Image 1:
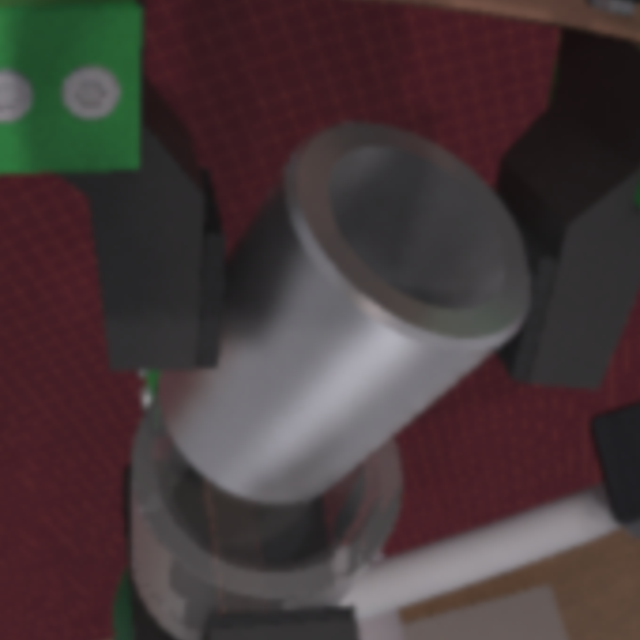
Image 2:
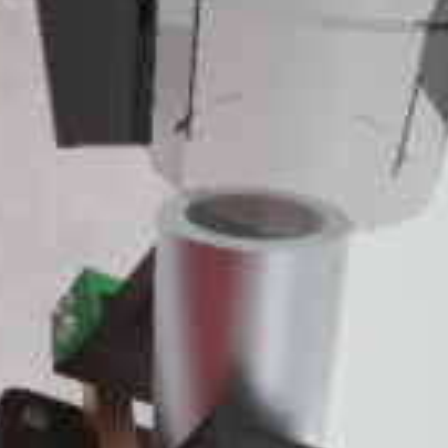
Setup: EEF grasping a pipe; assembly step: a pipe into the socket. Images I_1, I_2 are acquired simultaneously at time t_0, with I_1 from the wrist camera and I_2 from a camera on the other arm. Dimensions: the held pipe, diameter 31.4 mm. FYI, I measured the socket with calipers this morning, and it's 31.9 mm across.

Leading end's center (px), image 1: [261, 403]
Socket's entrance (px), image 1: [269, 465]
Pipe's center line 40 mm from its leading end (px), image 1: [397, 248]
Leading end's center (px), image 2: [254, 215]
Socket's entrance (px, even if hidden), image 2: [292, 151]
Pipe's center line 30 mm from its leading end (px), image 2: [243, 377]
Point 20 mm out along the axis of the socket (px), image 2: [275, 256]
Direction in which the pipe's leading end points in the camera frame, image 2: [0.01, -0.85, -0.53]
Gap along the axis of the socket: 14 mm
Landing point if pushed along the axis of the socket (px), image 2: [264, 141]
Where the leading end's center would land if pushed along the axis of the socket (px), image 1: [250, 444]
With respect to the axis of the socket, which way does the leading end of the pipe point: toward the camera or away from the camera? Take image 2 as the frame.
Away
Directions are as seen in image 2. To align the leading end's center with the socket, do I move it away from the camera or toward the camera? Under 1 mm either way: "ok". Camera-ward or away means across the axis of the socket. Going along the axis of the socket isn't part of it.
Toward
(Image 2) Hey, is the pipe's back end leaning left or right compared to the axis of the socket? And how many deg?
Right, 4 deg
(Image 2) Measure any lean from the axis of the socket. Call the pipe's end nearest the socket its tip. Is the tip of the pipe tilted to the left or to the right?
The tip is tilted to the left.
